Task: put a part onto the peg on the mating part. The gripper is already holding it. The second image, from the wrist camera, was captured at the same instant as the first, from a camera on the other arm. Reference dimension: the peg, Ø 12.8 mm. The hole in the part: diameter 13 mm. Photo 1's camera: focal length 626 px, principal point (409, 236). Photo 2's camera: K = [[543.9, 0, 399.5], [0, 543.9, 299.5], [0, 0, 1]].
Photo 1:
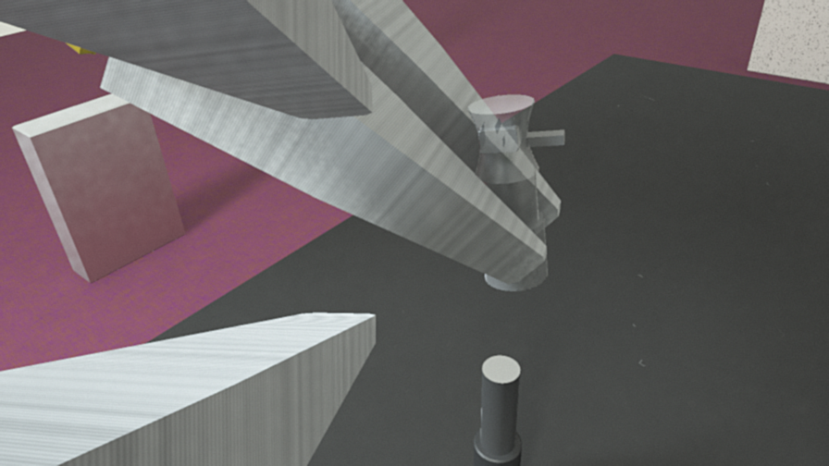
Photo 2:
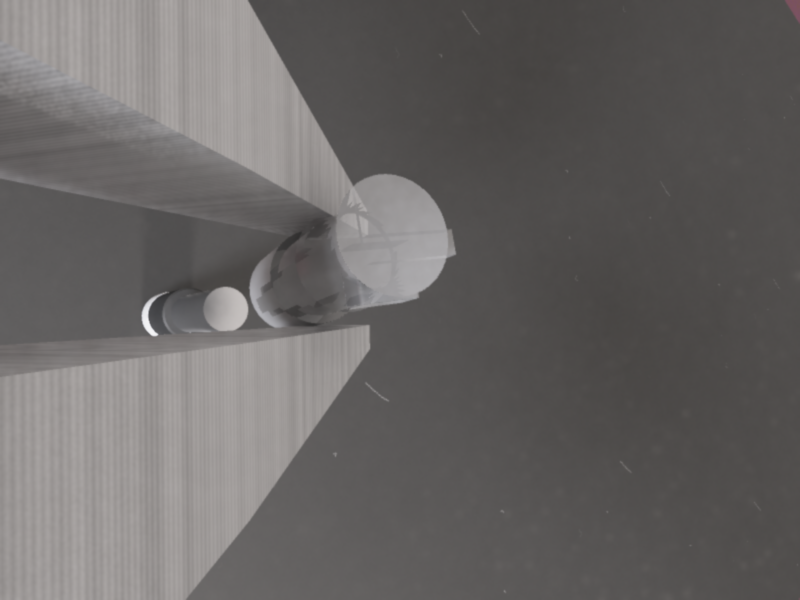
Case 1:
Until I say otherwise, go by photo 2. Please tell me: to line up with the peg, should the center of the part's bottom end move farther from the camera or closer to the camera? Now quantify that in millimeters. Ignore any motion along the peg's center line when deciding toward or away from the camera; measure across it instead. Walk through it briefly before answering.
Photo 2: leading end at (291, 290), peg at (226, 309)
Photo 1: leading end at (516, 275), peg at (501, 369)
Let g be the gap along the axis, d the offset away from photo 2's camera, and s the offset downward in photo 2
s ≈ -2.5 mm
In photo 2 it looks 14.8 mm out along the axis: 0.31 g + 0.95 d + 0.02 s = 14.8
In photo 1 it looks 28.6 mm out along the axis: 0.7 g - 0.05 d - 0.71 s = 28.6
Solving: g = 38.5 mm, d = 3.1 mm
=> Closer, 3.1 mm
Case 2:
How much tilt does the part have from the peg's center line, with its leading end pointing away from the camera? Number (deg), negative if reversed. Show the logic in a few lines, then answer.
If it were straight, the part would be seen about 25° from end-on
It's seen about 18° from end-on
Its rear end leans 25 - 18 = 7° closer to the camera, so its leading end points farther from the camera
=> 7
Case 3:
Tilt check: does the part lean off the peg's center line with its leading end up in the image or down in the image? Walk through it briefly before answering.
Leading end at (291, 290)
50 mm back along its center line: (383, 240)
If it were straight, that would be at (424, 269)
The difference has a component of 32.7 px up in the image
At about 6.49 px/mm, that's 32.7 / 6.49 = 5.0 mm
Its rear end leans asin(5.0 / 50) = 6° that way, so its leading end points down in the image
=> Down
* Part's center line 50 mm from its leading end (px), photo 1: (501, 117)
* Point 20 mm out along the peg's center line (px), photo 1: (503, 324)
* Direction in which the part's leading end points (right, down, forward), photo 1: [0.15, 0.89, 0.44]
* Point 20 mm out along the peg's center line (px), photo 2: (251, 306)
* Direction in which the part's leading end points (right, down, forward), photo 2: [-0.46, 0.13, 0.88]
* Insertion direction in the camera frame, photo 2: [-0.58, 0.05, 0.81]
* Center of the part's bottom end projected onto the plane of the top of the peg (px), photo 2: (235, 299)
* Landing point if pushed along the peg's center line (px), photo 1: (511, 364)
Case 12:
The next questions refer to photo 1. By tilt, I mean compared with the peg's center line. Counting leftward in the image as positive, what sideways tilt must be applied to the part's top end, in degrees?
-7°
